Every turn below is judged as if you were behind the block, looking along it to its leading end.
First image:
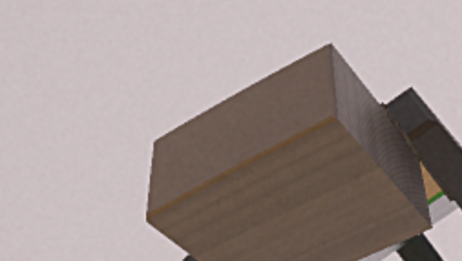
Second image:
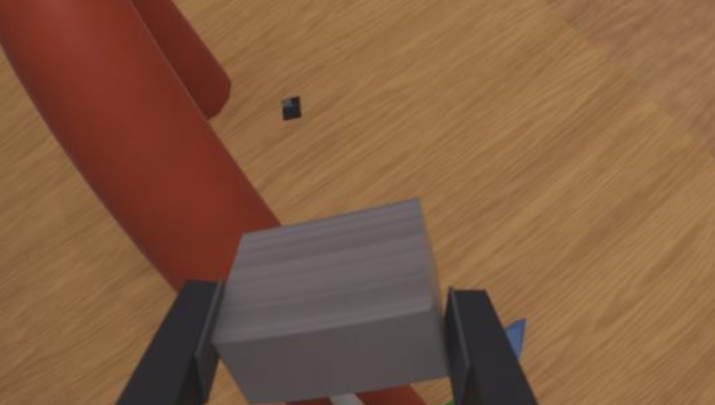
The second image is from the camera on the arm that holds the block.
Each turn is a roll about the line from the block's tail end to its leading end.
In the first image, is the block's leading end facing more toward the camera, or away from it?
Toward
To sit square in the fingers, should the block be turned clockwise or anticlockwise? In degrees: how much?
Clockwise, 17 degrees
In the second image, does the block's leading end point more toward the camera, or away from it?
Away
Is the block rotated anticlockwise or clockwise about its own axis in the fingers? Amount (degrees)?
Anticlockwise, 17 degrees
